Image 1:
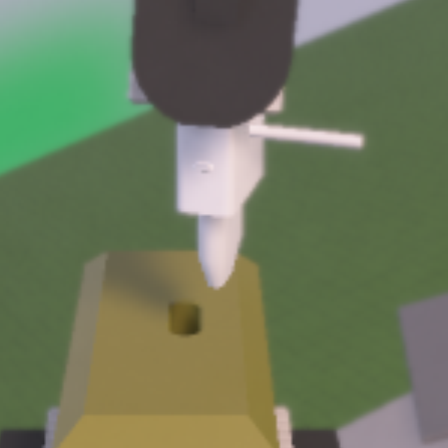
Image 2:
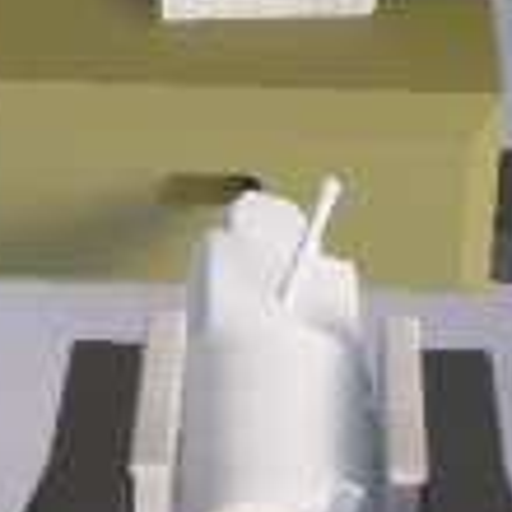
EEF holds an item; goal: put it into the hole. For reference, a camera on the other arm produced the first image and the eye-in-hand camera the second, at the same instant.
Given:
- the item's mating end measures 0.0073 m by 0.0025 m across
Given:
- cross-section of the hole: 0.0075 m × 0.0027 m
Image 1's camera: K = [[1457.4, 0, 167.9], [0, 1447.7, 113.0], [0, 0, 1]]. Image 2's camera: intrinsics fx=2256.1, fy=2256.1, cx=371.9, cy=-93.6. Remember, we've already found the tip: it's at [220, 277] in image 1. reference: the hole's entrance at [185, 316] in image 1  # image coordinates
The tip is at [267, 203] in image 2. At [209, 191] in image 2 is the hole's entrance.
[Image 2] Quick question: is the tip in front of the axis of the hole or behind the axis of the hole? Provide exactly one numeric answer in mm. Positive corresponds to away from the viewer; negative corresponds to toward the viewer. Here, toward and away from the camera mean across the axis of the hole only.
-3.2
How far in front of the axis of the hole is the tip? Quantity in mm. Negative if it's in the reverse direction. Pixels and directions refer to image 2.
3.2
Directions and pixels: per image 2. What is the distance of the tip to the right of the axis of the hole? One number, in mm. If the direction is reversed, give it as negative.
4.1
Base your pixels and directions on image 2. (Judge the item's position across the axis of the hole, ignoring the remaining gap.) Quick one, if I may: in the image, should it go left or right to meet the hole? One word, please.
left
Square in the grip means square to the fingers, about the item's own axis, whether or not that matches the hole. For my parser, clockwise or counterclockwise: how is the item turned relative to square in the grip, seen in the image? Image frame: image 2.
clockwise
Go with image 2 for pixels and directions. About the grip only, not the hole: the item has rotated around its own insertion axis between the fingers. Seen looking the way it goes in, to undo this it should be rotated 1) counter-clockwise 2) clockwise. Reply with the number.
1
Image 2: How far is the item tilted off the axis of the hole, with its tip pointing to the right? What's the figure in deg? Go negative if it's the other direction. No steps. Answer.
-3
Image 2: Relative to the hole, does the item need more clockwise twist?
No.
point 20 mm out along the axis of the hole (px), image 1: [186, 105]
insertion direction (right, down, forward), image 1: [0.00, 0.96, 0.28]
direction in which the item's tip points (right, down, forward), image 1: [0.00, 0.94, 0.33]
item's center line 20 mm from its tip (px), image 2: [275, 389]
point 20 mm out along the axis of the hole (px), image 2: [194, 368]
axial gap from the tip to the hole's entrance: 5.6 mm
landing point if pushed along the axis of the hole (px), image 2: [269, 158]
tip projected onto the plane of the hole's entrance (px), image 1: [219, 337]
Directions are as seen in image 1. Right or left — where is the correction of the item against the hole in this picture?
Left
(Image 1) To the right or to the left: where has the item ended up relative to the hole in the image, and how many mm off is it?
To the right, 3.1 mm
